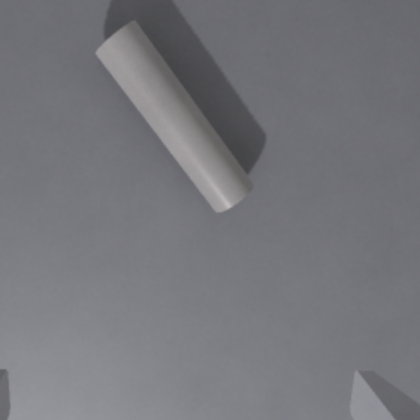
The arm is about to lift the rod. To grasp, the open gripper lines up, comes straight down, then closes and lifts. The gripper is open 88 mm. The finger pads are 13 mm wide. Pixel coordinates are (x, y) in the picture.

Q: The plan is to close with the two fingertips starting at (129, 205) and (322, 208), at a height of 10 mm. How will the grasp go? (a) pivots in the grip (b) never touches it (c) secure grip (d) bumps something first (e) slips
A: e
